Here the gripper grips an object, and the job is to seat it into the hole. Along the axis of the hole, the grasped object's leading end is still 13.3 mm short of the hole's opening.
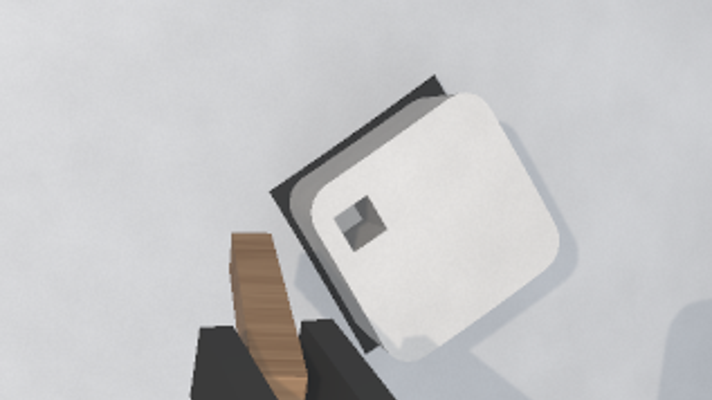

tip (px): [250, 251]
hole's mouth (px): [360, 223]
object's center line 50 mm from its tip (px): [266, 341]
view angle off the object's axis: 20°
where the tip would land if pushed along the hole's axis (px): [244, 244]
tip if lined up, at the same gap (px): [372, 229]
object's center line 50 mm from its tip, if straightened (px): [279, 283]
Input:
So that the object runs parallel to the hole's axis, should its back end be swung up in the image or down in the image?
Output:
up
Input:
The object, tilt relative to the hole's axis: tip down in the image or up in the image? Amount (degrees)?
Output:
up, 13°
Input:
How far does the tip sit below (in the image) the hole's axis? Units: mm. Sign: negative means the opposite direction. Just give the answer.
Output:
+4.5
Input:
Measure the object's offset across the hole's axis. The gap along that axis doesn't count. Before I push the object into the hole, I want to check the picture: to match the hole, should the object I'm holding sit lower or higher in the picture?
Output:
higher
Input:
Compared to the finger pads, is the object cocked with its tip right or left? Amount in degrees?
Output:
right, 15°
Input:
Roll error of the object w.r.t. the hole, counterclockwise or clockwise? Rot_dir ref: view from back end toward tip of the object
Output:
clockwise
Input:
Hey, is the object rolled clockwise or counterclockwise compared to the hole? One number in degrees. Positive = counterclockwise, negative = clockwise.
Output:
-34
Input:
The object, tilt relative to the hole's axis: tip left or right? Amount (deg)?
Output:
right, 2°
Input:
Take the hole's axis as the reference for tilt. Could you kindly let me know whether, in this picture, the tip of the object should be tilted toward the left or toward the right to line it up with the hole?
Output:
The tip should be tilted toward the left.
